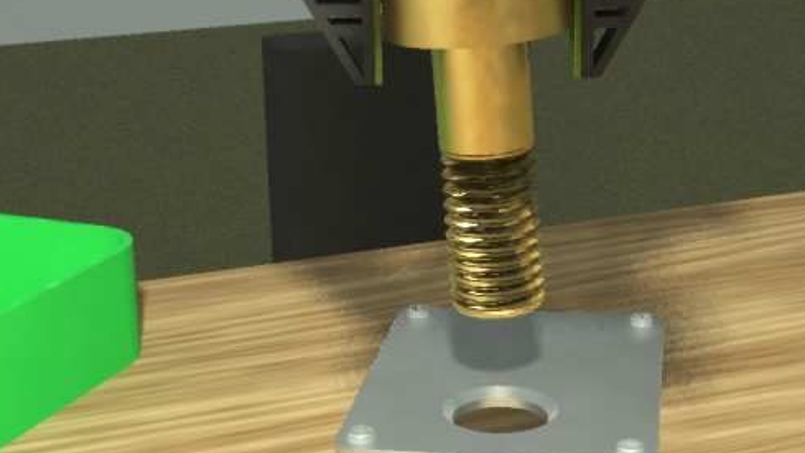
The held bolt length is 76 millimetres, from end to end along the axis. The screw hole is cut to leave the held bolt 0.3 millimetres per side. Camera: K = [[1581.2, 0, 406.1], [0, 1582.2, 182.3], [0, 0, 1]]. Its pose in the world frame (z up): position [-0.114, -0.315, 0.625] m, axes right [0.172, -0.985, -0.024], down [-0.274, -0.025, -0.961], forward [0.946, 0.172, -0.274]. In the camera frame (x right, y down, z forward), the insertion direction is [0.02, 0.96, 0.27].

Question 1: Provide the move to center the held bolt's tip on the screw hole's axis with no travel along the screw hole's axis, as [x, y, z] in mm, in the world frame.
[-1.0, -0.3, 0.0]

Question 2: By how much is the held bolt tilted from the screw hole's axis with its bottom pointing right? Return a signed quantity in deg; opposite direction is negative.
4

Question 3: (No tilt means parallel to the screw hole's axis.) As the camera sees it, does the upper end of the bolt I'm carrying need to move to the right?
Yes

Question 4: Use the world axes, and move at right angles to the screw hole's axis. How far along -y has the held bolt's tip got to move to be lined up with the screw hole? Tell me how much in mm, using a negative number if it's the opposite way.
0.3

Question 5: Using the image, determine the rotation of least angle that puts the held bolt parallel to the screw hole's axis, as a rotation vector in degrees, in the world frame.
[3, 1, 0]

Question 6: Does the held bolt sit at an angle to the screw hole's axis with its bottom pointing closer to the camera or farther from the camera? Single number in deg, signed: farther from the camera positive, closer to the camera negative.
0

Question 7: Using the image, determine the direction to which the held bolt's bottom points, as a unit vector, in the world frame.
[0.01, -0.06, -1.00]
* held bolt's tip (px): (498, 303)
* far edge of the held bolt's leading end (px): (498, 288)
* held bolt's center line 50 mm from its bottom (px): (481, 70)
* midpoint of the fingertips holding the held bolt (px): (477, 77)
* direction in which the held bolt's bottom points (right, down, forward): [0.09, 0.96, 0.28]
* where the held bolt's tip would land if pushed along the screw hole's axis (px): (499, 406)
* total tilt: 4°
